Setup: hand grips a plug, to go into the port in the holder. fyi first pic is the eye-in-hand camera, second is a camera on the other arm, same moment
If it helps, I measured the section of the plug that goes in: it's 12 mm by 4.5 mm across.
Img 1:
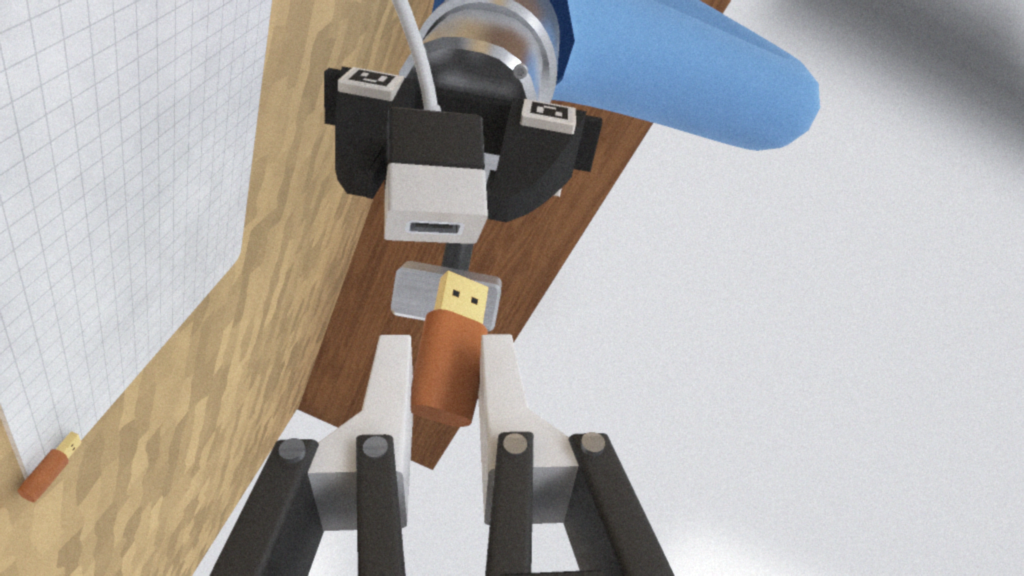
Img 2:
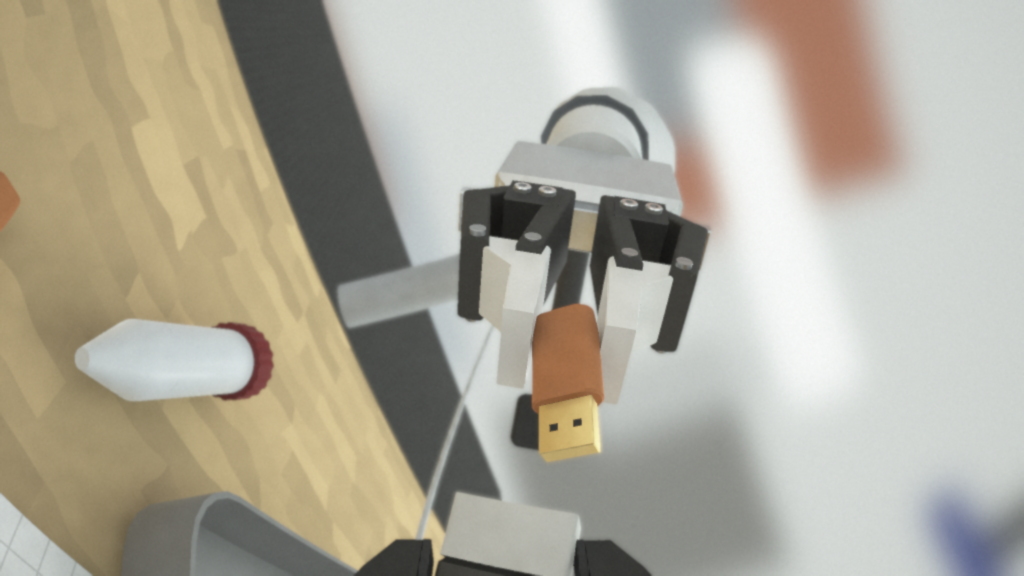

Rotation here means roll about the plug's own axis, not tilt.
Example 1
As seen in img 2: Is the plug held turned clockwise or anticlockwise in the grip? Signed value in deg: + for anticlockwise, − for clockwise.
26
